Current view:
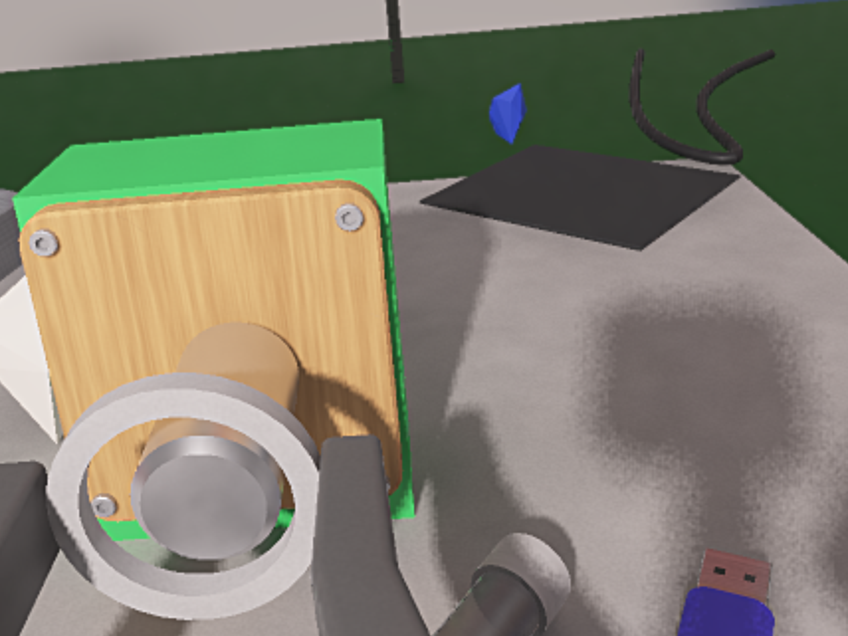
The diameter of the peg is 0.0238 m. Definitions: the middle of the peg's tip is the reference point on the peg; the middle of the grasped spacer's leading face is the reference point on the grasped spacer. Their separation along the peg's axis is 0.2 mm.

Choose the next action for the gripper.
It's lined up and straight, so push it straight on.
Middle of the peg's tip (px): (203, 507)
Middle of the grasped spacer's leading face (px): (192, 490)
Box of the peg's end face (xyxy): [140, 454, 266, 558]
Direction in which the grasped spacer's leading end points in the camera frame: [-0.01, -0.34, 0.94]
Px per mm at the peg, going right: 6.4
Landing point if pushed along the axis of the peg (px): (193, 489)
